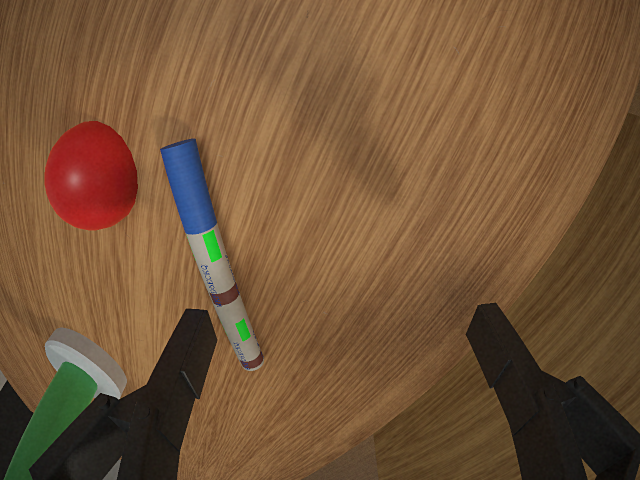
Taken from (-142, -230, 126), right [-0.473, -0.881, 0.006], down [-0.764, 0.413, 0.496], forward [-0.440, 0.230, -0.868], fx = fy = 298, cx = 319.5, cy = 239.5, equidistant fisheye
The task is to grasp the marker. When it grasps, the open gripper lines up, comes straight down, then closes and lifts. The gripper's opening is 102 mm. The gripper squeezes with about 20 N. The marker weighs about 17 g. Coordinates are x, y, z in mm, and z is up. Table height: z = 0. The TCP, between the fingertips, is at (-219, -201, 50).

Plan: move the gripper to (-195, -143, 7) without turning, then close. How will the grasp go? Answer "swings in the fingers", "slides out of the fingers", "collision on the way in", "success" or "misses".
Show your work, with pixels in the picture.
Open fingertips: (137, 271) and (317, 274)
Their height above the table: 7 mm
Way in: clear.
The fingers overlap it by 9 mm from their tips.
Width at the pads: 17 mm
Once gripped, the pads press on it head-on.
Weight: about 17 g
Center of mass: (218, 277), 1 mm horizontally from the middle of where it's gripped
The pads can hold that.
Answer: success
